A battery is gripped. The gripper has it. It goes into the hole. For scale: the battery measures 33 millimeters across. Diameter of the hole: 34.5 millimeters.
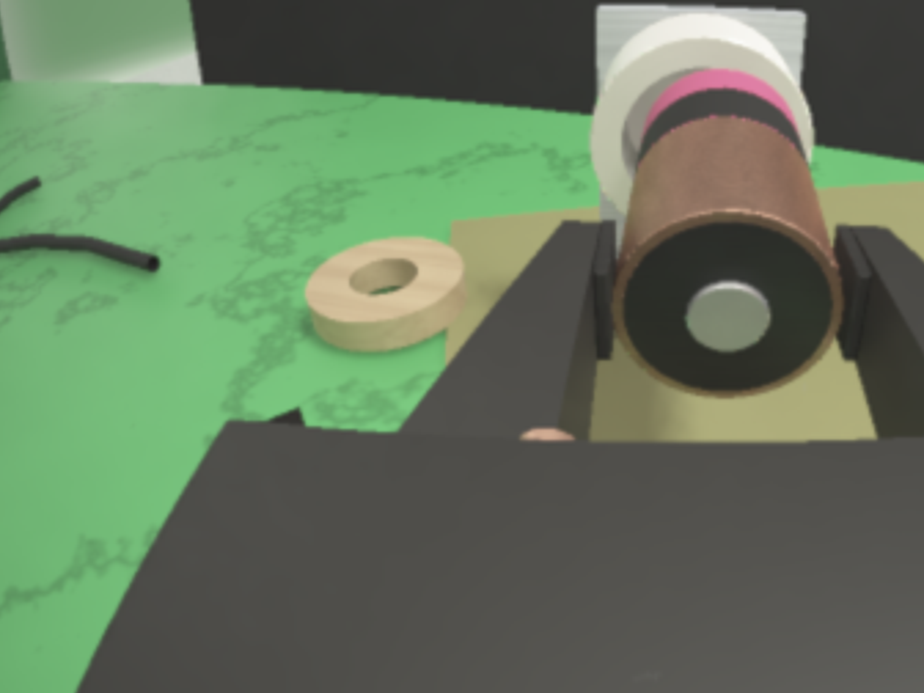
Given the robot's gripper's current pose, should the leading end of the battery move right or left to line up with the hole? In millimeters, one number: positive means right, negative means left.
-4
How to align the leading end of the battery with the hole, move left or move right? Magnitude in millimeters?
left, 4 mm
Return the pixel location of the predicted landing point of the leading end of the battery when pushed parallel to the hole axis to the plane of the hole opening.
(720, 140)
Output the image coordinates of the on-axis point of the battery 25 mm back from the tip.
(722, 196)
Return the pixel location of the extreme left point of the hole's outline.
(622, 156)
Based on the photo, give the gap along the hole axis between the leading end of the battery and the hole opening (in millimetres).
1 mm
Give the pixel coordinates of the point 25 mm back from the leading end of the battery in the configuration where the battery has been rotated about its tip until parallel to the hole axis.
(728, 190)
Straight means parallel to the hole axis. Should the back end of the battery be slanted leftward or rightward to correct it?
It should be slanted rightward.
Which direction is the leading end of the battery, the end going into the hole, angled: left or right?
right
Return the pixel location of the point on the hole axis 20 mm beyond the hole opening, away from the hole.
(705, 182)
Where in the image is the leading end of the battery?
(720, 142)
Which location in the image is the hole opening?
(701, 145)
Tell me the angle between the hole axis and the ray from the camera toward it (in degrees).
21°
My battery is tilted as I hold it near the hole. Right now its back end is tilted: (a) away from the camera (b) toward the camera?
a
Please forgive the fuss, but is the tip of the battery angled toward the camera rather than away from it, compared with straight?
Yes
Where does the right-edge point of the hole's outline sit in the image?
(781, 135)
